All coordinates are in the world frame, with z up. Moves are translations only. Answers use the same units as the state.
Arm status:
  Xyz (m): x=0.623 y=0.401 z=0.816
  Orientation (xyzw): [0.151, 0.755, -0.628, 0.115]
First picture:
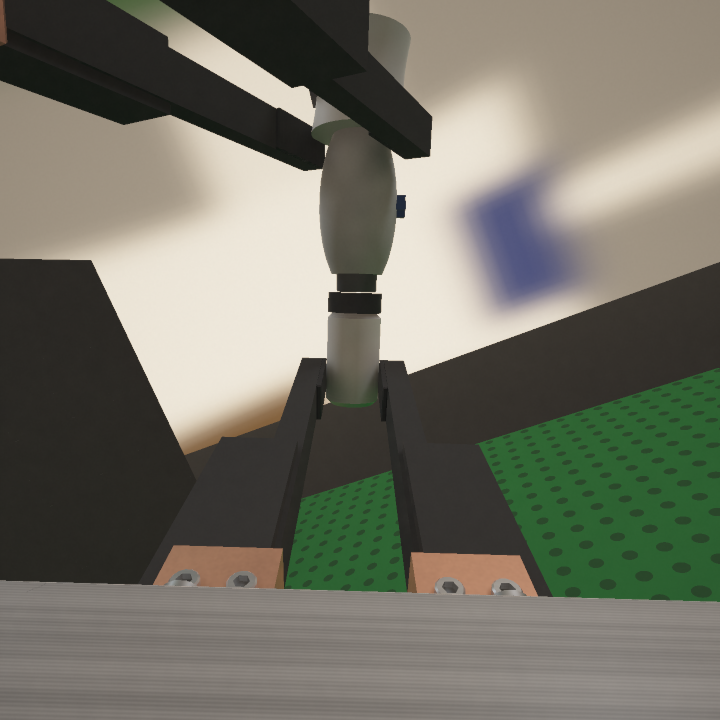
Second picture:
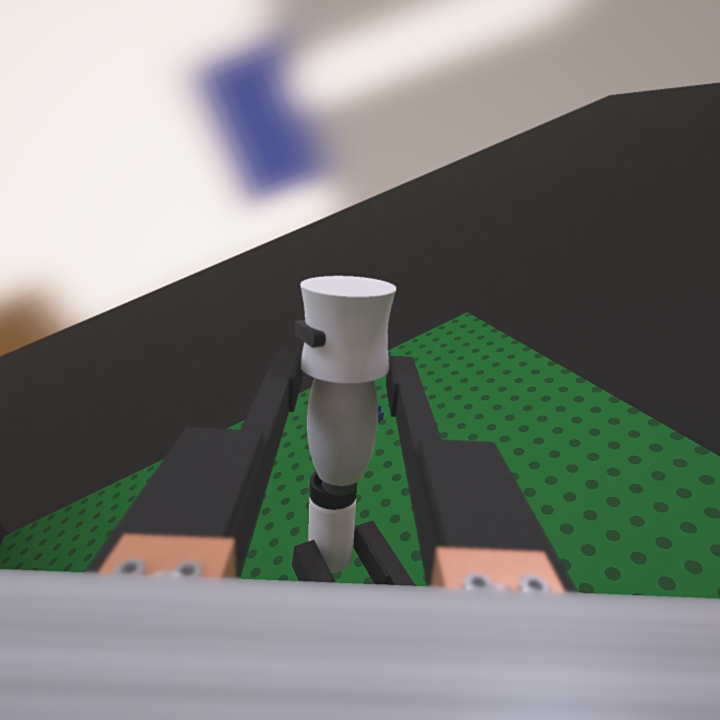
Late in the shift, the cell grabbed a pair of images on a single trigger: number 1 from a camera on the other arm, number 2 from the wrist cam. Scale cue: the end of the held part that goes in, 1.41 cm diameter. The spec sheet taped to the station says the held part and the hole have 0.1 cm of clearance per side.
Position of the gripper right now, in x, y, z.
x=0.623 y=0.401 z=0.816
